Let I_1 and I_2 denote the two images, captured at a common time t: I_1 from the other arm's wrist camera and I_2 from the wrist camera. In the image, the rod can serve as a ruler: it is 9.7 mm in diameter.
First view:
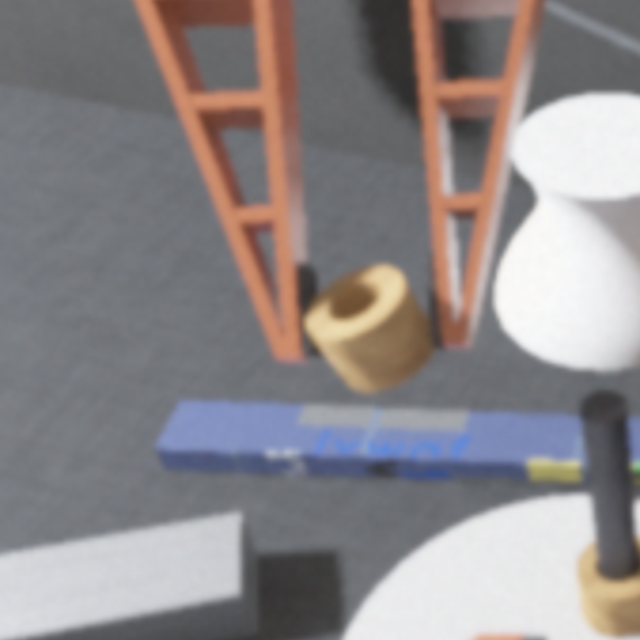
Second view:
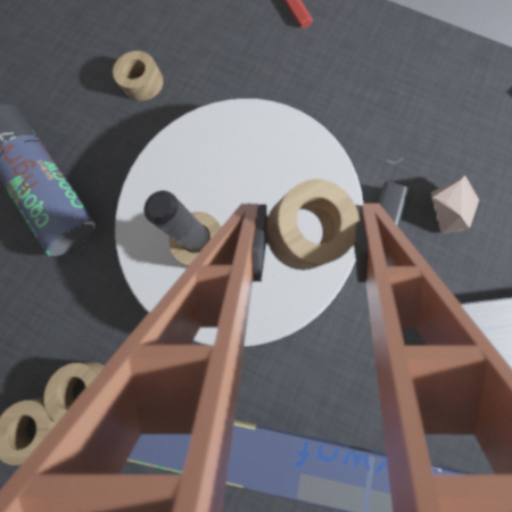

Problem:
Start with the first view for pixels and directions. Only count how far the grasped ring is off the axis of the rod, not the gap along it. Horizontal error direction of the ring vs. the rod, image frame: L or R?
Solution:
L
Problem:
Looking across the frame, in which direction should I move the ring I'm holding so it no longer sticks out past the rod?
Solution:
To the right.
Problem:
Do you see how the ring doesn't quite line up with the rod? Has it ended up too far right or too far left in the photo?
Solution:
It's ended up too far left.
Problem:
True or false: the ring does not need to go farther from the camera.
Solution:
True
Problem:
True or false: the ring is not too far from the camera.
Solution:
False
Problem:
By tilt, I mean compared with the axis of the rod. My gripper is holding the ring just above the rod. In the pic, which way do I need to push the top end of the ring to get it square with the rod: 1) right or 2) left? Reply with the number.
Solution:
1
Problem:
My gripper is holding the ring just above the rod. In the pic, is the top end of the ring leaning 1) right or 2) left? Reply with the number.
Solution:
2
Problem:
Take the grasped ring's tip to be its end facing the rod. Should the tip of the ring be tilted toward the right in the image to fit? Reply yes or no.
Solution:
no
